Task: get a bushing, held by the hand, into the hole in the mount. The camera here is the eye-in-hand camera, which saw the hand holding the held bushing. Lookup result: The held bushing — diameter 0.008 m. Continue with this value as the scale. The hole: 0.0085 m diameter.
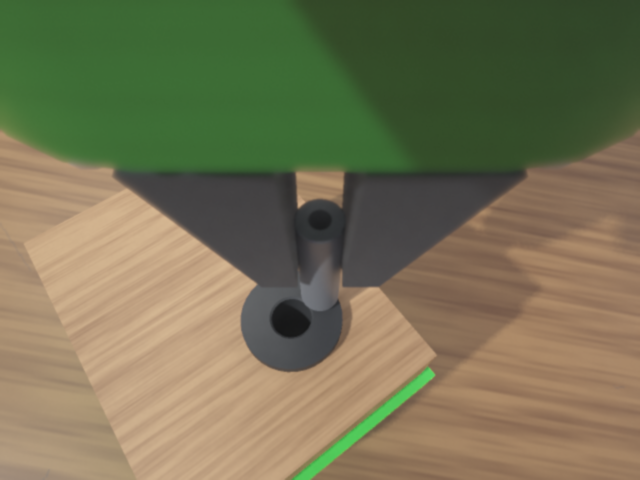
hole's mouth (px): (291, 317)
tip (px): (319, 293)
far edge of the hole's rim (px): (290, 298)
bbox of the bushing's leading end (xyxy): [301, 275, 338, 310]
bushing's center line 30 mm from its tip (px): (320, 223)
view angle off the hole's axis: 19°
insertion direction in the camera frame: [0.00, 0.48, 0.88]
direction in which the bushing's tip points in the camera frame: [0.00, 0.46, 0.89]
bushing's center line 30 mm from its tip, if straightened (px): (319, 220)
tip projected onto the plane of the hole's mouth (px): (319, 295)
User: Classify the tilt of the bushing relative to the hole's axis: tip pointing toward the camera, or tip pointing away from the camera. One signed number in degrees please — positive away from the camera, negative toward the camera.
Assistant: 1
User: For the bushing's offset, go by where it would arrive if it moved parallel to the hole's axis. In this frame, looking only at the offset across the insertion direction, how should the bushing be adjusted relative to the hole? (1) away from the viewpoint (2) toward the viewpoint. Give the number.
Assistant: 2
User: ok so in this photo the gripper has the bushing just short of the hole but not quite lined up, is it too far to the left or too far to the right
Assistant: too far to the right
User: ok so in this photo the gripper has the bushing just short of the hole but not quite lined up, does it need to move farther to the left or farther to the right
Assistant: farther to the left
